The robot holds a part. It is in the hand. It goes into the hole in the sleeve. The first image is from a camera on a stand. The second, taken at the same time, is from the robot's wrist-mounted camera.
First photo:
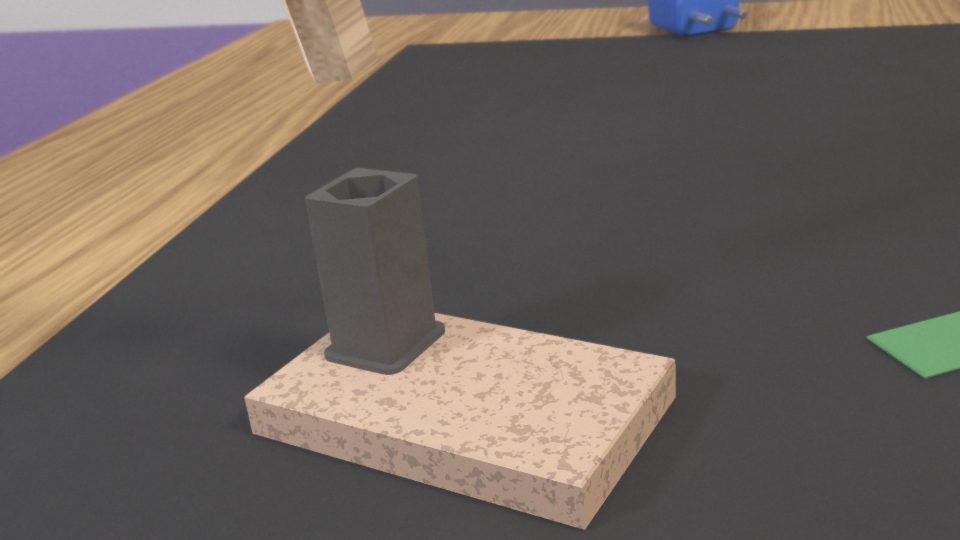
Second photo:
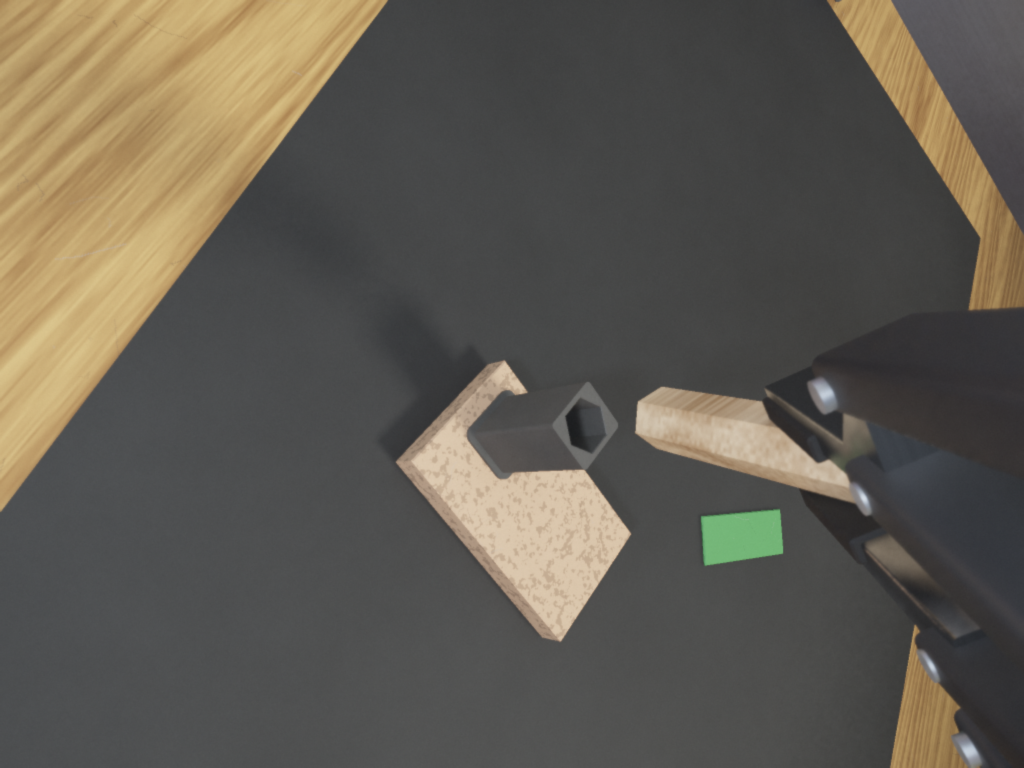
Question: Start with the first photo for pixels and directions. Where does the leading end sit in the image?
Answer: (342, 63)
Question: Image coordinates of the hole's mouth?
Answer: (361, 186)
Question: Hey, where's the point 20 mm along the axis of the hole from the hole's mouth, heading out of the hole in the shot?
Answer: (347, 95)
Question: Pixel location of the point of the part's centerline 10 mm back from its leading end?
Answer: (327, 19)
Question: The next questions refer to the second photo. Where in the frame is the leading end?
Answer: (659, 417)
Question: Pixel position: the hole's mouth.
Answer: (586, 425)
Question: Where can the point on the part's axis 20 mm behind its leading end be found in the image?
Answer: (712, 429)
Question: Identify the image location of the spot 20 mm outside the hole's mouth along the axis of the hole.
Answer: (639, 419)
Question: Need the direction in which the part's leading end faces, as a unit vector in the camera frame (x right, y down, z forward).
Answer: [-0.42, -0.09, 0.90]
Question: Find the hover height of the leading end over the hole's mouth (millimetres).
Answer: 26.8
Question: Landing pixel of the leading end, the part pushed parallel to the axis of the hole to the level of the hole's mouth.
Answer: (586, 425)
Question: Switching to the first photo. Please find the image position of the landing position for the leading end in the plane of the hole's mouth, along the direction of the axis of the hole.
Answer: (361, 186)
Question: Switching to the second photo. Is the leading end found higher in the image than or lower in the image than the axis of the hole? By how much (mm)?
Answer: 0.1 mm lower
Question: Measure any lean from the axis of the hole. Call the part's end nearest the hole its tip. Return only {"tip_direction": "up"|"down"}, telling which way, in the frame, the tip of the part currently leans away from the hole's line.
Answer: {"tip_direction": "up"}
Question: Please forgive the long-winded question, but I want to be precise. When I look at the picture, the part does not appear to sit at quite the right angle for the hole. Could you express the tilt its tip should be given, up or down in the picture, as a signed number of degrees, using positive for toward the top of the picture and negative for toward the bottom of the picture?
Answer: -11°
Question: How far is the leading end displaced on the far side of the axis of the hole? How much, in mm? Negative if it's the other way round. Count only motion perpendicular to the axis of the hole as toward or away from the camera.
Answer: -0.1
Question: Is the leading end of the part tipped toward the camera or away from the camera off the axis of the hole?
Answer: Away
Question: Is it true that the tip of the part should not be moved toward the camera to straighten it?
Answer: No
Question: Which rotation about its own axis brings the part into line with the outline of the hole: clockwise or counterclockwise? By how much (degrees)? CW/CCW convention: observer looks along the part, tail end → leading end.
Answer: 12° counterclockwise
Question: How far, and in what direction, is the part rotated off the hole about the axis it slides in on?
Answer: 12 degrees clockwise
